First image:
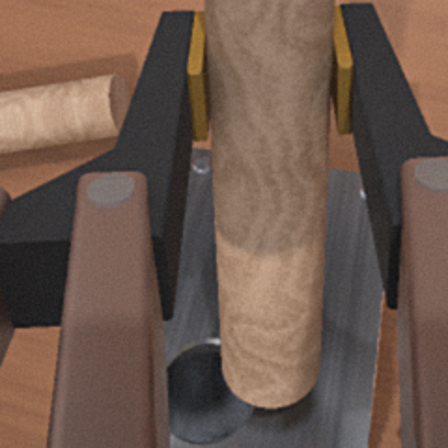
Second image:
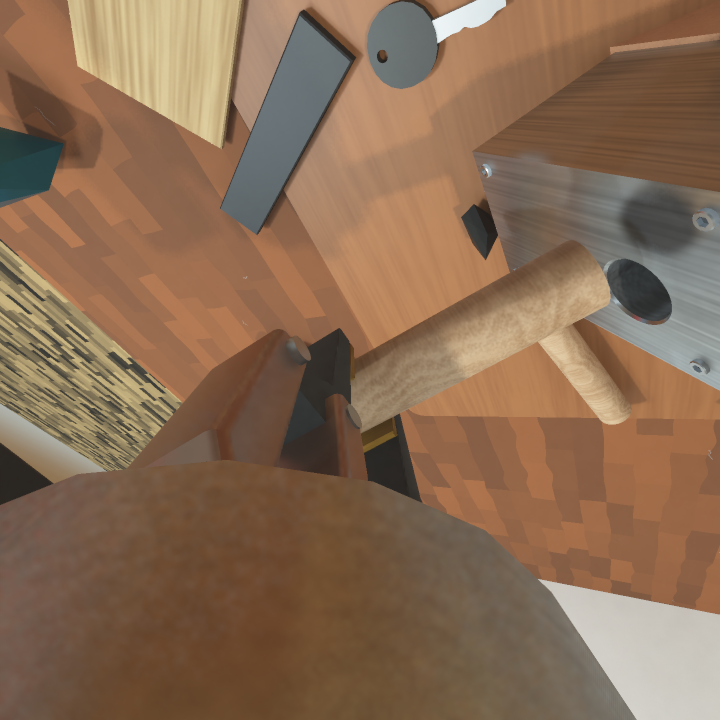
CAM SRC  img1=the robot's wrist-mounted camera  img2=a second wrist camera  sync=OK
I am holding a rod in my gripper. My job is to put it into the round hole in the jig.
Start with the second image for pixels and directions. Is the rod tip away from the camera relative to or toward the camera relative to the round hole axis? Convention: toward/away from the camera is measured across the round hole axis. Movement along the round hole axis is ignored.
toward

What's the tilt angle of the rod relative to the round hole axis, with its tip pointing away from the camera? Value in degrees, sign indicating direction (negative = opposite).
-9

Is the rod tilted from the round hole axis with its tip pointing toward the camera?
yes

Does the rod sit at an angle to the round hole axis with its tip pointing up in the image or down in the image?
down

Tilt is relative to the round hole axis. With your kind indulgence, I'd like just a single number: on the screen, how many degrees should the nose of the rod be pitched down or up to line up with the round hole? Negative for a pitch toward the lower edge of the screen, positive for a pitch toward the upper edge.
+7°

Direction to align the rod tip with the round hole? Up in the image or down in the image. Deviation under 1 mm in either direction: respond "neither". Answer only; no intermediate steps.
down

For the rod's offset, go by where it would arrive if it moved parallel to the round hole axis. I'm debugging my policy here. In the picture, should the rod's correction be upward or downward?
Downward
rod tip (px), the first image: (271, 361)
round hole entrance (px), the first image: (206, 388)
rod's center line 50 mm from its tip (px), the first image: (270, 144)
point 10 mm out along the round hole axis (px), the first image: (202, 364)
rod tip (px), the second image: (585, 273)
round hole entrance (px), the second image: (634, 292)
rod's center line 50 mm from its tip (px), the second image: (399, 373)
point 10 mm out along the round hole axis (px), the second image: (601, 315)
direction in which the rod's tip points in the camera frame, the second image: [0.86, -0.48, -0.18]
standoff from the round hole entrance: 10 mm
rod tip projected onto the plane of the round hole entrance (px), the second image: (621, 248)
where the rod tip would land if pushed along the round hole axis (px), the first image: (272, 386)
